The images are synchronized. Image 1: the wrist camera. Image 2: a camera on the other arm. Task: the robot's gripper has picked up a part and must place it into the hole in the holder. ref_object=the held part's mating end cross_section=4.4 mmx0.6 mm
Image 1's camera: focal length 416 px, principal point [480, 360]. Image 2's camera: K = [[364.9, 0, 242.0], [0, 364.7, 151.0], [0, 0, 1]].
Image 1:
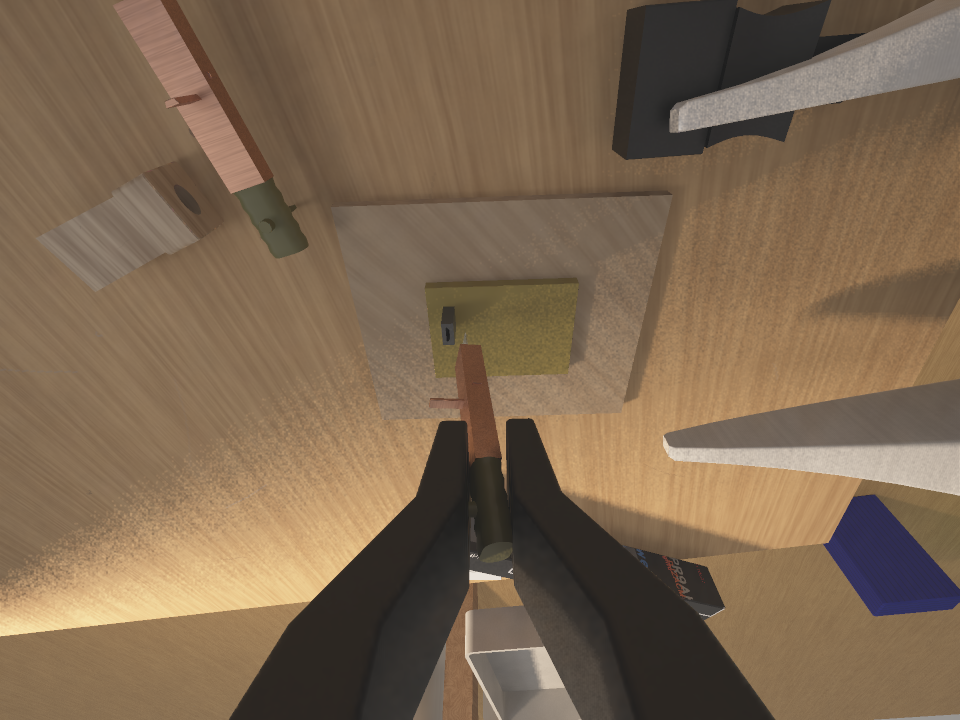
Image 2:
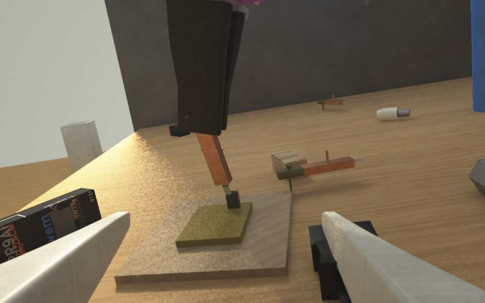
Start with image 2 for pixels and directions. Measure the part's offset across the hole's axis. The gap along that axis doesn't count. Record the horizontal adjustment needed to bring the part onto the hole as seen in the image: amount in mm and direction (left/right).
2 mm right

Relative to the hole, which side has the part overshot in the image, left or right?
Left

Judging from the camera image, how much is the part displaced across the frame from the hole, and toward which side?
2 mm toward the left

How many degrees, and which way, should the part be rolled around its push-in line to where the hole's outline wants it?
13° counterclockwise.

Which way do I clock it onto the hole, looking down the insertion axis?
Counterclockwise

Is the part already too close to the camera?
Yes

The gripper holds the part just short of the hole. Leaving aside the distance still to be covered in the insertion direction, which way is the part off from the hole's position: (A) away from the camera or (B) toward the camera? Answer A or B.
B

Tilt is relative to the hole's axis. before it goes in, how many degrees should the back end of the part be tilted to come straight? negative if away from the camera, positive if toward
-4°

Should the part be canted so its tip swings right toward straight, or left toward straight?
Left

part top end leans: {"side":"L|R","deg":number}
{"side":"L","deg":9}
